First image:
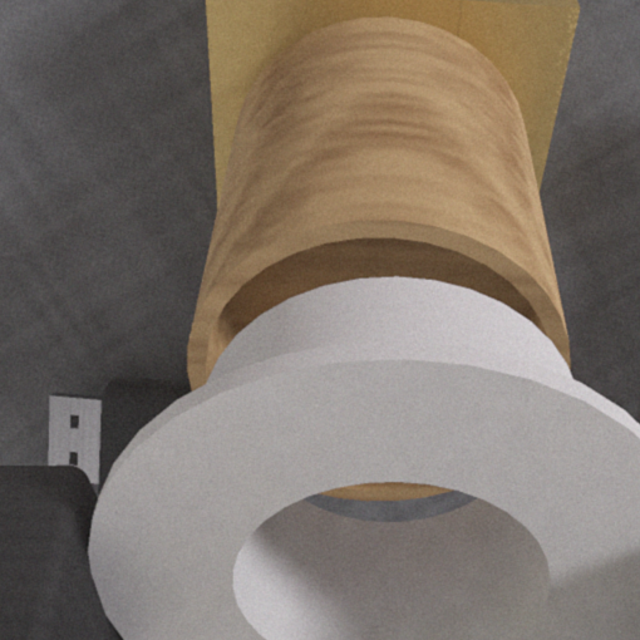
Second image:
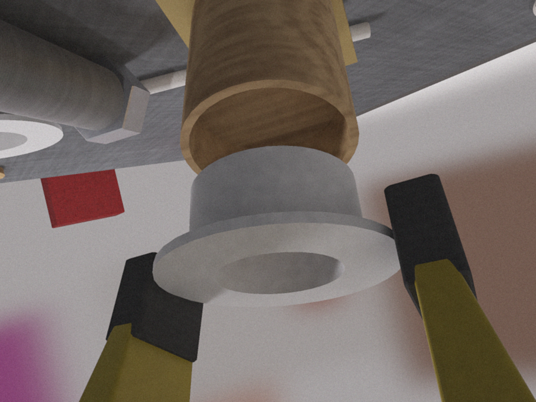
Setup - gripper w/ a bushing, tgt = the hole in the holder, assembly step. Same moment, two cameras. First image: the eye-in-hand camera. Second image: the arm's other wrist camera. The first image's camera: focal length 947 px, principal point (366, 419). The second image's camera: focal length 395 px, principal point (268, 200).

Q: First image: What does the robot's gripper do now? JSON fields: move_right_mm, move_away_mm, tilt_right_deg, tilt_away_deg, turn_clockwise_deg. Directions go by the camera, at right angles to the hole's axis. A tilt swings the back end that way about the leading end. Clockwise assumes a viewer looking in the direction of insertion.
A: {"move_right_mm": -1.2, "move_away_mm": 3.1, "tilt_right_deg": 0, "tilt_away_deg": 3, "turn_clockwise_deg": 0}
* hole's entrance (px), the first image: (378, 380)
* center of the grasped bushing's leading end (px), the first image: (389, 433)
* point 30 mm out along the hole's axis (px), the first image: (376, 610)
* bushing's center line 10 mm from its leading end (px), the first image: (390, 507)
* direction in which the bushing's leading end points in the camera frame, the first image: [0.01, -0.68, 0.73]
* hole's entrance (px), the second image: (269, 148)
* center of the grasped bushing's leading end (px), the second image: (273, 194)
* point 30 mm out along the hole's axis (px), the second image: (276, 265)
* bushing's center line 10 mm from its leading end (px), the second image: (276, 234)
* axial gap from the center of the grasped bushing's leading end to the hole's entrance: 11.1 mm
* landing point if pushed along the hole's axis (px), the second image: (270, 157)
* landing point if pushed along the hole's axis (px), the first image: (389, 360)
